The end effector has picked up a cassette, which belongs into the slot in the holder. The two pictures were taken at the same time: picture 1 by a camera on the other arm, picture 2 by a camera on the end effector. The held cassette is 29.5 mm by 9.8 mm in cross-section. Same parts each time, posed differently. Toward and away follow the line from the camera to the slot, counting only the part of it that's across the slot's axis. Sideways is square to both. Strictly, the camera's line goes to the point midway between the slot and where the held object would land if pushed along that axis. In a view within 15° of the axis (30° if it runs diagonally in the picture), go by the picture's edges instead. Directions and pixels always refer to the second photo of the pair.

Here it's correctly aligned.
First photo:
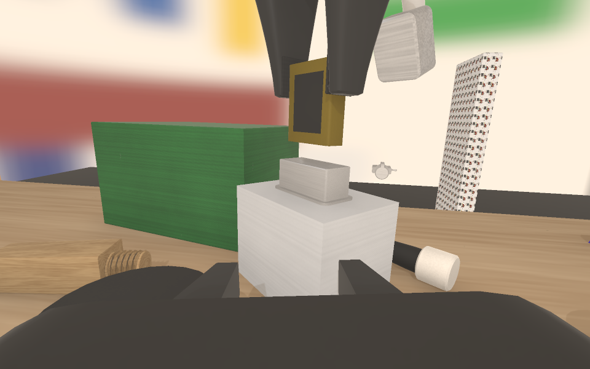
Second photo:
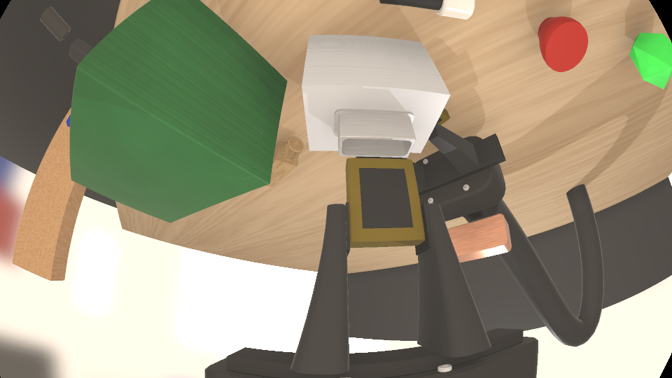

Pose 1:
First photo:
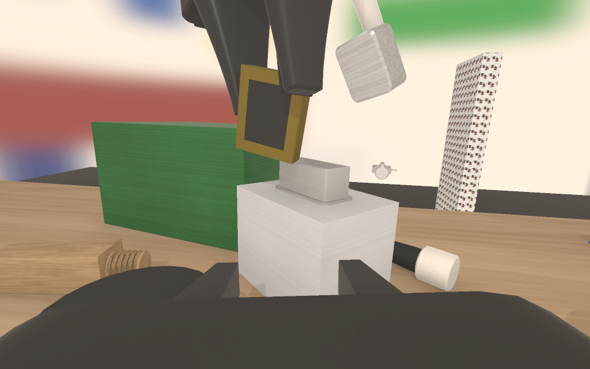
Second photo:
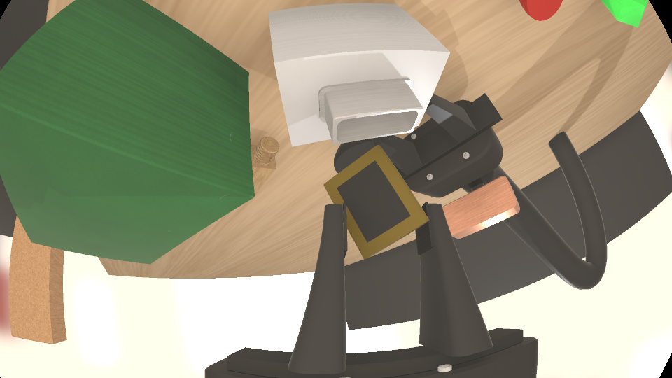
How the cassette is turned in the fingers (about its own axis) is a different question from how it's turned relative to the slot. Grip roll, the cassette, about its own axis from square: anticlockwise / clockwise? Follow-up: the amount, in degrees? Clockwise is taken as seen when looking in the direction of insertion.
Anticlockwise, 30°

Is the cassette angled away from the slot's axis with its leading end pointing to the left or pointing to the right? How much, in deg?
Left, 12°

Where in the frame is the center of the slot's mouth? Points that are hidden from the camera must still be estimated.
(378, 125)

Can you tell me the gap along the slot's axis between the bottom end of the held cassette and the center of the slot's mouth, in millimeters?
4.6 mm

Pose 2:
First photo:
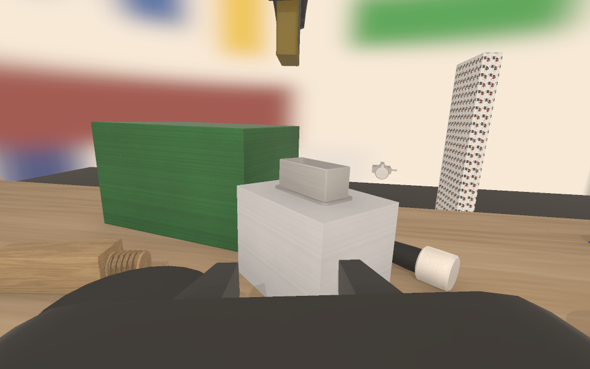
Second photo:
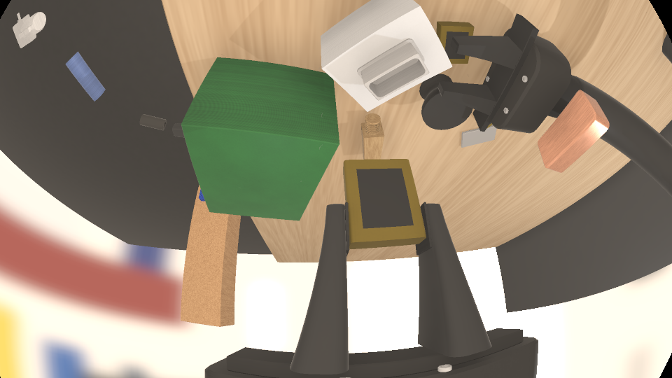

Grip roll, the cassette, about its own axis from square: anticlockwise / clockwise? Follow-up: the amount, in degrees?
0°

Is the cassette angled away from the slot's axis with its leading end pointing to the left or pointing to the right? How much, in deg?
0°

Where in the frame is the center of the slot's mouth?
(397, 78)

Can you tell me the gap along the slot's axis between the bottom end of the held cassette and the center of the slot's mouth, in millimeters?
49.2 mm

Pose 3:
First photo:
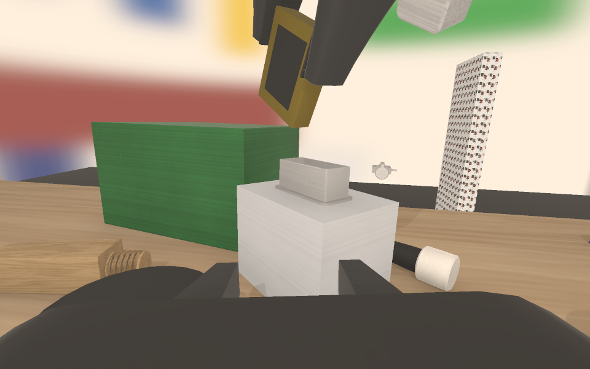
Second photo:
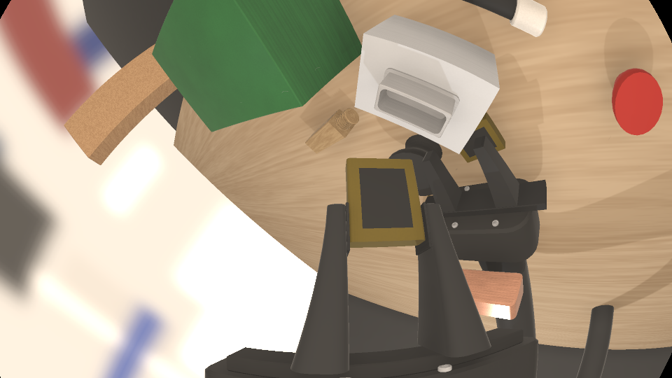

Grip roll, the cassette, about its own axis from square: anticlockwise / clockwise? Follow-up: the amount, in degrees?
0°

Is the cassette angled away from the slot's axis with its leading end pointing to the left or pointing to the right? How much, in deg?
Left, 30°

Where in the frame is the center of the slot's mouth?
(411, 111)

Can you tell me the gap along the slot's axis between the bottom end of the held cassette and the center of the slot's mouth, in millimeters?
24.2 mm
